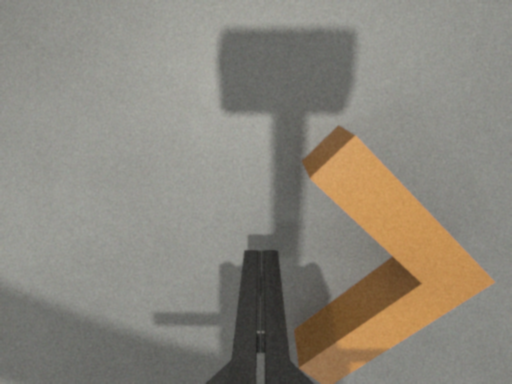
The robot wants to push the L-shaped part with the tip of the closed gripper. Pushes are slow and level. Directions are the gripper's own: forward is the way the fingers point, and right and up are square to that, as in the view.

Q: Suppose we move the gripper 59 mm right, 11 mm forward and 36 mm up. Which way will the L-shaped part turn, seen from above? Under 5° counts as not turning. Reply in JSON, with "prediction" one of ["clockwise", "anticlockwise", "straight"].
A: {"prediction": "clockwise"}

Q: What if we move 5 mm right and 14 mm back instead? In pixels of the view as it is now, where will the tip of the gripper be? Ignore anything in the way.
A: [272, 289]

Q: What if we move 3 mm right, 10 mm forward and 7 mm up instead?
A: [266, 237]

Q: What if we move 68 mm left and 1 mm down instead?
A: [118, 262]

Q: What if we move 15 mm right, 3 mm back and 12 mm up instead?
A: [295, 252]

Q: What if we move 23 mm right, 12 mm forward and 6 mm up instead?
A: [307, 234]
